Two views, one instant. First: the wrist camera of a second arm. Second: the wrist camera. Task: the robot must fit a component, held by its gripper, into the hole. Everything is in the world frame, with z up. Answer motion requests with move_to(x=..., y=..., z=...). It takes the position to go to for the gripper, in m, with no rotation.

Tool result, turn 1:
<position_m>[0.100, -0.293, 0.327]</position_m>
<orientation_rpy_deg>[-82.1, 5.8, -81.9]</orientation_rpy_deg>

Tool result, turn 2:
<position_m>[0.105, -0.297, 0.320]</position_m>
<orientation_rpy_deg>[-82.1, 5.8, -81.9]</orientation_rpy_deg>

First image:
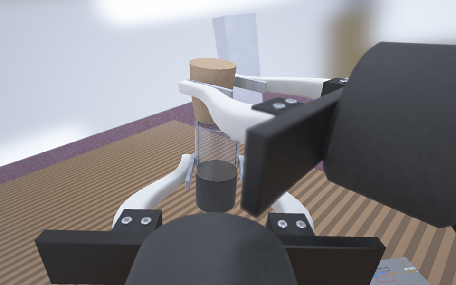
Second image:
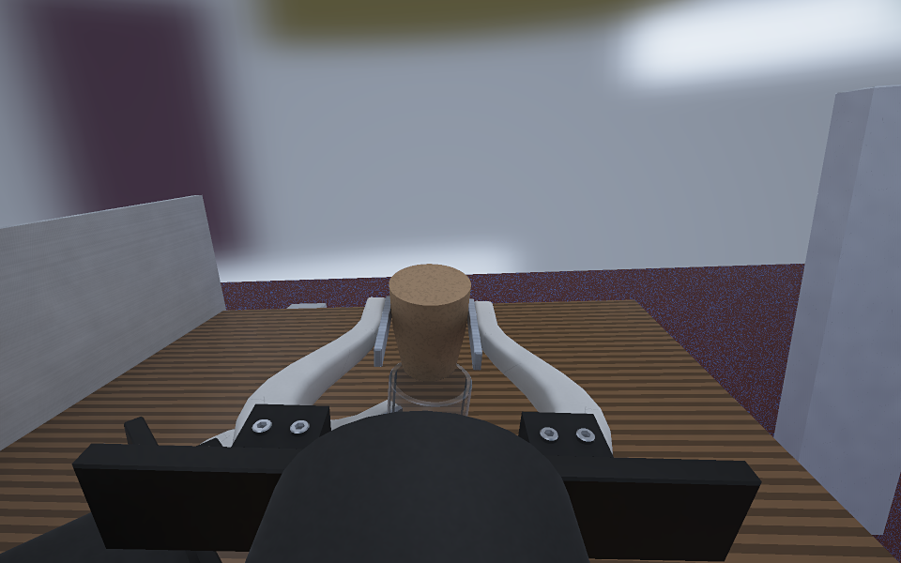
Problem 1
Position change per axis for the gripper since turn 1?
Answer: [0.005, -0.004, -0.007]
